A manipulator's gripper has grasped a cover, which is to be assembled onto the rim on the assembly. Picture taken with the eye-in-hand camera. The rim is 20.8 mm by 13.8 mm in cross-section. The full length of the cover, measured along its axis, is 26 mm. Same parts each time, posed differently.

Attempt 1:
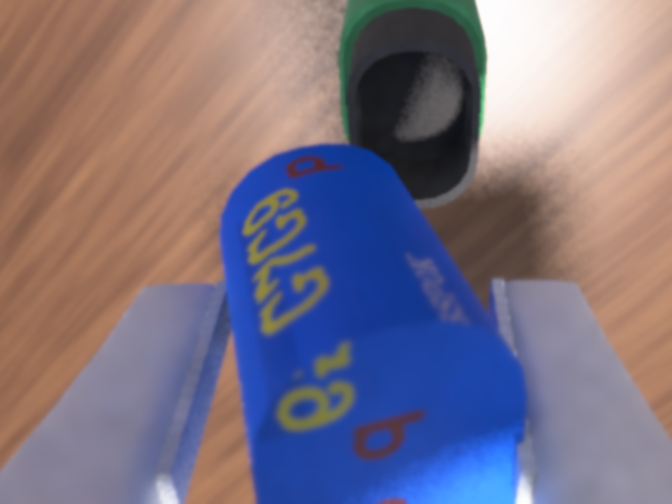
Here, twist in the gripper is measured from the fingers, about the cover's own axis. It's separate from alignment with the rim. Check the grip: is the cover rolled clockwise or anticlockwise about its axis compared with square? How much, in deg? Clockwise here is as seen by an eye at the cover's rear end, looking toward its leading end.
1° anticlockwise
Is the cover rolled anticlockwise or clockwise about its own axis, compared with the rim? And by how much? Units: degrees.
0°
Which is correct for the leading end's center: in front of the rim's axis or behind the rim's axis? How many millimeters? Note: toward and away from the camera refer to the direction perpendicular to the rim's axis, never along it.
8.5 mm behind
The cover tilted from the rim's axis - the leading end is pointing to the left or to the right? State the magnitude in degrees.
17° left
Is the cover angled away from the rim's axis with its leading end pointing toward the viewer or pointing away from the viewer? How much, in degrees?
8° away
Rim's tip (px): [414, 130]
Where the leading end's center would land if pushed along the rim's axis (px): [330, 190]

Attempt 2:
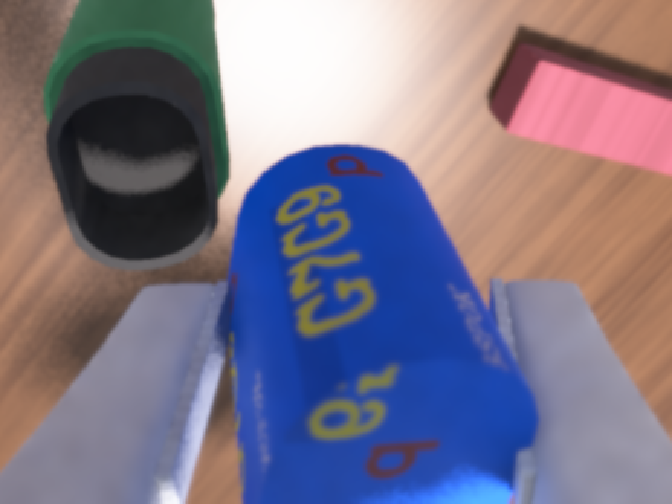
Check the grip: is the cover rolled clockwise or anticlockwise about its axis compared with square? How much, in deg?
14° clockwise
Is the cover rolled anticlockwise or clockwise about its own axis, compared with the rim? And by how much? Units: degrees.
14° clockwise
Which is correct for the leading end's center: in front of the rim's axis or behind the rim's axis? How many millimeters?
6.4 mm behind
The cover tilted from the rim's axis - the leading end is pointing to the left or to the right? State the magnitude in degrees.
0°
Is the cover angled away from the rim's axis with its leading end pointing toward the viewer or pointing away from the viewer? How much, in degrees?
1° toward
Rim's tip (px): [137, 182]
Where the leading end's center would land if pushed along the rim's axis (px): [315, 215]

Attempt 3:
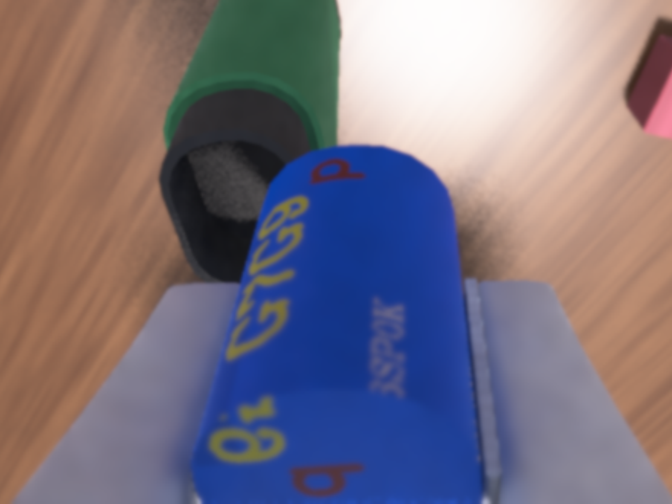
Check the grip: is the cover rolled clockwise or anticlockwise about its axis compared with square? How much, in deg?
5° anticlockwise
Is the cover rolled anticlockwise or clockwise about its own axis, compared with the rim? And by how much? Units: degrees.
2° clockwise
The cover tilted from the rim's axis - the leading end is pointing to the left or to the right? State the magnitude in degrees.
4° right
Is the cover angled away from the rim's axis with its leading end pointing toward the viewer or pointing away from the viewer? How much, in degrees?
1° toward
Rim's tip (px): [241, 218]
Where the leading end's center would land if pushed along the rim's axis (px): [363, 221]

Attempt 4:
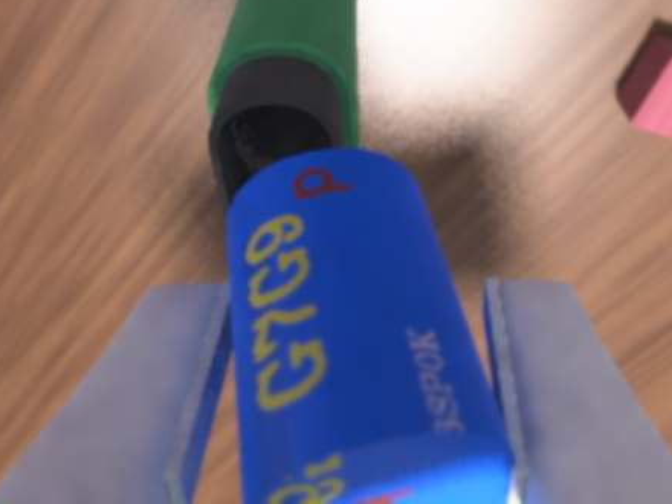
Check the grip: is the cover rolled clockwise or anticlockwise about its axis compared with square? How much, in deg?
1° clockwise
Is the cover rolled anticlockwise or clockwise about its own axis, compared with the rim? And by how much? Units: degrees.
2° clockwise
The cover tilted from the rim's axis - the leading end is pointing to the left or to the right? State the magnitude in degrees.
11° left
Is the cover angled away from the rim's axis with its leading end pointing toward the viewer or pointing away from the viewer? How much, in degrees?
5° toward
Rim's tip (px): [279, 176]
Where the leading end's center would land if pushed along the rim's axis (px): [331, 174]

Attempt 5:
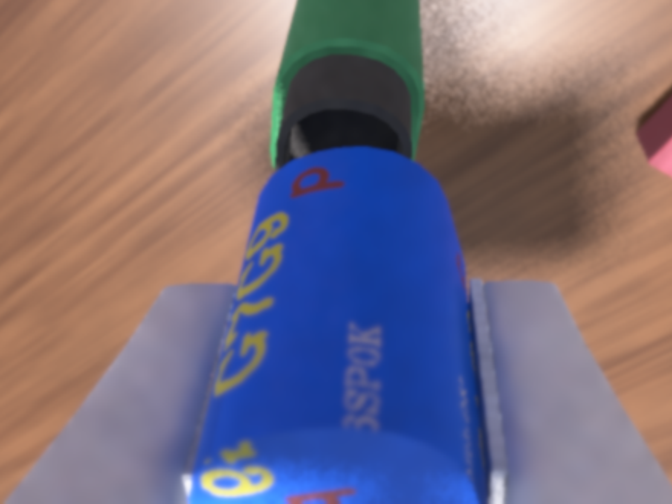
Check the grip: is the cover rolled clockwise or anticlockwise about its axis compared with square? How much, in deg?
13° anticlockwise
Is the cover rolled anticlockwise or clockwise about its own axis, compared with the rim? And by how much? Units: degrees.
22° anticlockwise
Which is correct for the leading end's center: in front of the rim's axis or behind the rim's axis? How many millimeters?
1.0 mm behind
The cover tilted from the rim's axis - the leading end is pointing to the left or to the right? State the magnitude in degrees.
0°
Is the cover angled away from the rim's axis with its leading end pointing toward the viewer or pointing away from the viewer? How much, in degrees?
0°
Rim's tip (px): [340, 180]
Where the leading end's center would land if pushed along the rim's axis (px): [367, 189]

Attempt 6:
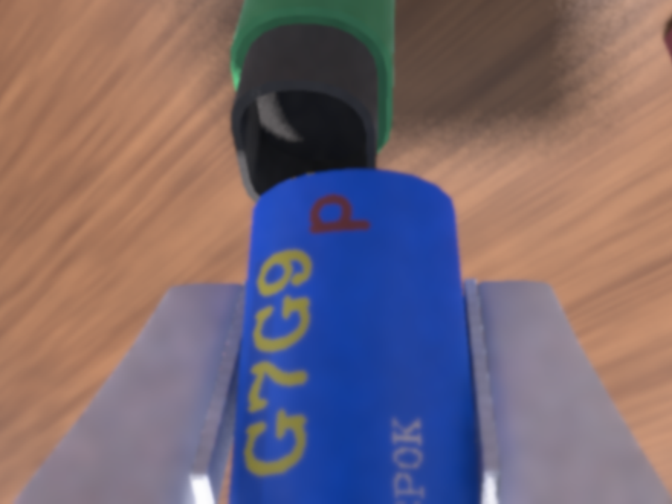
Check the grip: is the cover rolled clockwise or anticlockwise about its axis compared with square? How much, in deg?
2° anticlockwise
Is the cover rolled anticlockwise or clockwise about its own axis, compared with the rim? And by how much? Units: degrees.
3° anticlockwise
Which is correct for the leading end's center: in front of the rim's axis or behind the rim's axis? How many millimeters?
1.2 mm behind
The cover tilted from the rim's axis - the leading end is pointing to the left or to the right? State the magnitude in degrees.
4° left
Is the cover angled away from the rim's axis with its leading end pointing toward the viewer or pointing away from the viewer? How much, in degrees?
11° toward
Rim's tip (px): [306, 158]
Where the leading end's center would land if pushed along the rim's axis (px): [362, 171]

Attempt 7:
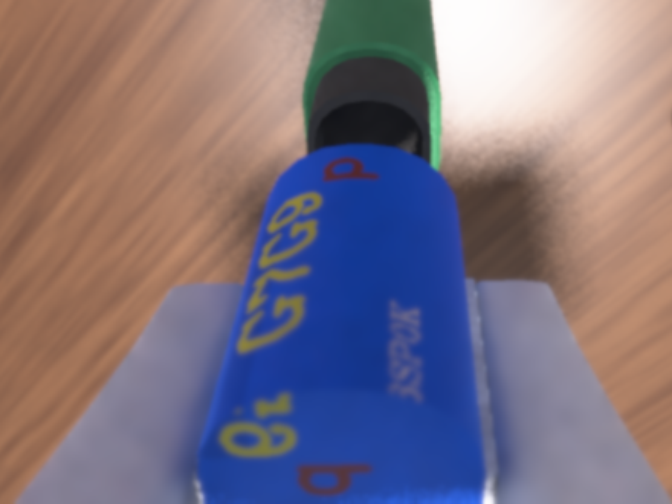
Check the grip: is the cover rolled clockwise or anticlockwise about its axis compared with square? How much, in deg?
0°
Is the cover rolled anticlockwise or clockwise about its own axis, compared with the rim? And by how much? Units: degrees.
0°
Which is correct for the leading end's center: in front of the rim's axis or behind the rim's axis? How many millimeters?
0.0 mm
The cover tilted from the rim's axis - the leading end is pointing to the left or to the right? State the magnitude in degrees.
0°
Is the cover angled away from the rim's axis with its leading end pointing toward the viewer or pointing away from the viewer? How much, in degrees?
0°
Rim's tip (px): [370, 171]
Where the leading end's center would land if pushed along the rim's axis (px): [370, 171]

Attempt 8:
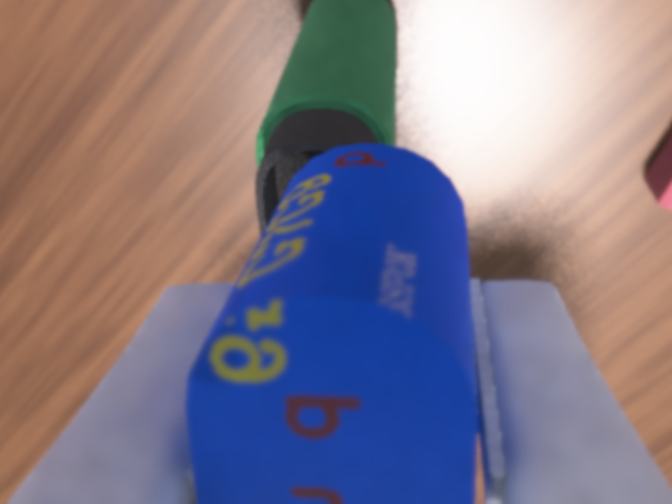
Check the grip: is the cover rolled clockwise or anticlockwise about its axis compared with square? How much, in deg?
0°
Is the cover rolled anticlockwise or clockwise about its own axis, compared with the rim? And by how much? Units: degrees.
0°
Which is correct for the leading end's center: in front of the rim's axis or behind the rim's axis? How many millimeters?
4.2 mm in front
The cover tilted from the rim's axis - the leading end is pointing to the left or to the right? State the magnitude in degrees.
4° right
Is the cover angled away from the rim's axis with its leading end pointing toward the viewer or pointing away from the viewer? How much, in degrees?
7° away
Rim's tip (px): [318, 220]
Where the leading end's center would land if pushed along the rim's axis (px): [378, 196]
